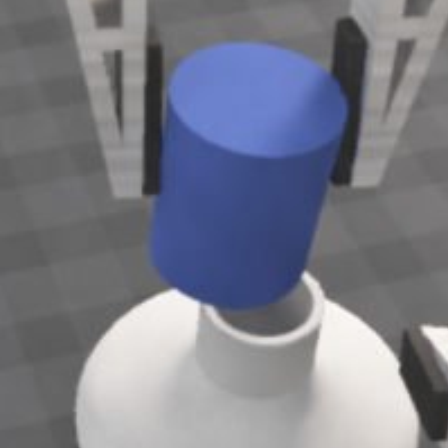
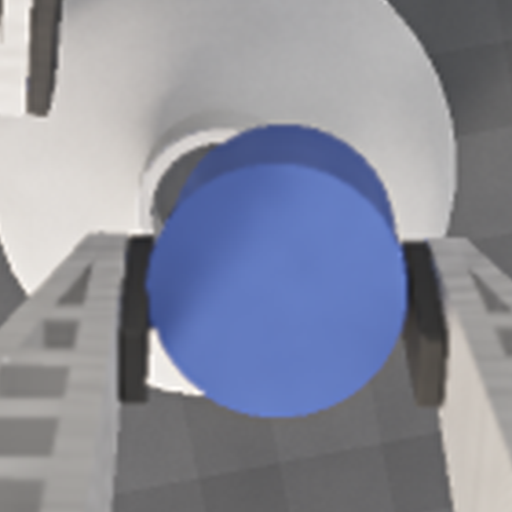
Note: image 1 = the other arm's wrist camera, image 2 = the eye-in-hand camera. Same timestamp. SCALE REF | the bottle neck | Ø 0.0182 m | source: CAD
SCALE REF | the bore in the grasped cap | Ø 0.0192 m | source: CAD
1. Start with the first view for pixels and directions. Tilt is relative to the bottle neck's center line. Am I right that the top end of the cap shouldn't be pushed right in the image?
Yes
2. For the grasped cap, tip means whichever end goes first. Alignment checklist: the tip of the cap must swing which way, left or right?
right
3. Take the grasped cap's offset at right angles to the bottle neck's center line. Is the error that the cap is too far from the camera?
No
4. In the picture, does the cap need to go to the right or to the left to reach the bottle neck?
It needs to go to the right.
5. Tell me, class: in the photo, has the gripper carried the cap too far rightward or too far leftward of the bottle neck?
It has carried it too far leftward.
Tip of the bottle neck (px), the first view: [262, 298]
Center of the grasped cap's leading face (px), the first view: [227, 252]
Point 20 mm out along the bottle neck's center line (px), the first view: [278, 193]
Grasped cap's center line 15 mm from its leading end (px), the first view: [244, 169]
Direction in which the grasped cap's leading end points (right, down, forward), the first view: [-0.09, 0.63, 0.77]
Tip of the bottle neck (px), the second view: [222, 213]
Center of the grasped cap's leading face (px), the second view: [284, 233]
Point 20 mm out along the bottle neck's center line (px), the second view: [223, 256]
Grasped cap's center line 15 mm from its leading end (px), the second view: [280, 264]
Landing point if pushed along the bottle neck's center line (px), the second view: [280, 214]
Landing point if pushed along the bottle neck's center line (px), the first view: [221, 301]
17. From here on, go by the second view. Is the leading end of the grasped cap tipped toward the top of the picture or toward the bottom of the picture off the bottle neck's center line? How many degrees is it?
1 deg down
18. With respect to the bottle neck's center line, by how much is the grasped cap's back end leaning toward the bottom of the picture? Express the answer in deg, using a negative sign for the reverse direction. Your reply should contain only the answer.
-1
